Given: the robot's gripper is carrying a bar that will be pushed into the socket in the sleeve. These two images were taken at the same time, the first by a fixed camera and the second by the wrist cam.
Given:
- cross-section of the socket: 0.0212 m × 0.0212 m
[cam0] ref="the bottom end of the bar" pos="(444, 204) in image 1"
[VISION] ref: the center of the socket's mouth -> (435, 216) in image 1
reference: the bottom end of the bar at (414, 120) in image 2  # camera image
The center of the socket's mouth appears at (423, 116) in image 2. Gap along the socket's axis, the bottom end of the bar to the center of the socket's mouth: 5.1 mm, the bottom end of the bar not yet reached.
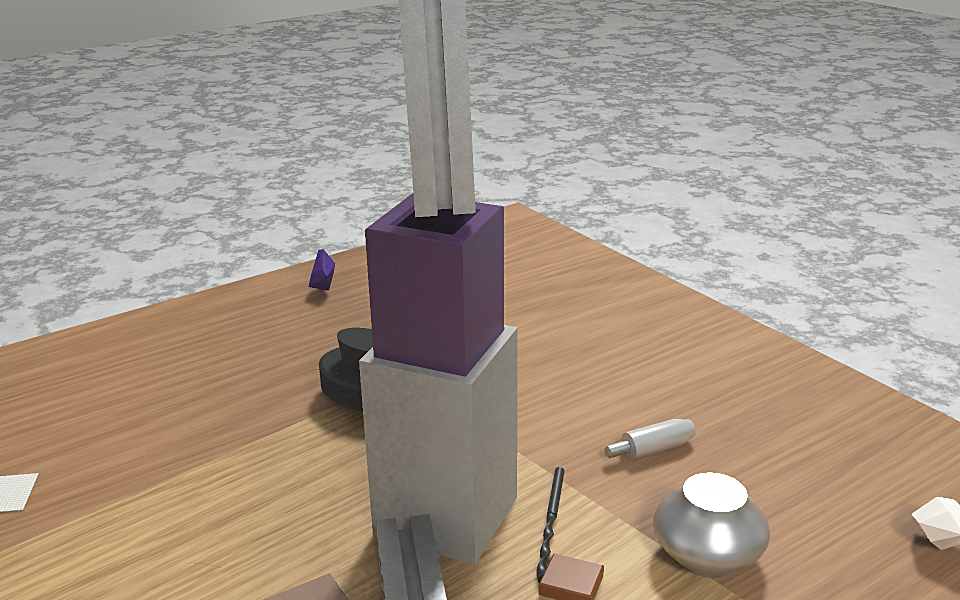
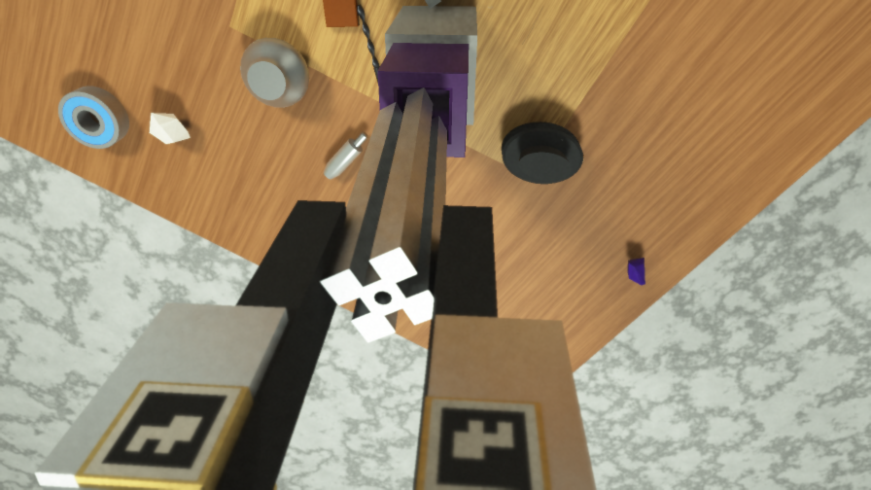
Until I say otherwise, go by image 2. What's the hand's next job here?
Turn the bar 28 deg clockwise, as seen from its back end. Move the bar 0.32 cm right and 0.08 cm closer to the camera. Then guide it straight in.
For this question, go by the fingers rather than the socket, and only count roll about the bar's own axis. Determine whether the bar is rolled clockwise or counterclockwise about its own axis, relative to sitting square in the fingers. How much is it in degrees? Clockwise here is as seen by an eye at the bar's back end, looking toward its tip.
28 deg counterclockwise
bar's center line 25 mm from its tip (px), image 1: (439, 133)
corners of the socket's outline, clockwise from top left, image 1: (393, 223), (421, 202), (476, 210), (451, 232)
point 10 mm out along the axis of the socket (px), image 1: (434, 189)
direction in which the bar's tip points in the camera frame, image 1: [0.04, 0.89, 0.45]
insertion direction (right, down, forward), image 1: [0.01, 0.89, 0.46]
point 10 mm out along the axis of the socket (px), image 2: (421, 125)
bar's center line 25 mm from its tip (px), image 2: (409, 144)
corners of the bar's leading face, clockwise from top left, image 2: (380, 110), (424, 87), (447, 131), (404, 151)
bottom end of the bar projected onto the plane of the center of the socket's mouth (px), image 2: (415, 116)
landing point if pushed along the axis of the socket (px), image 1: (444, 218)
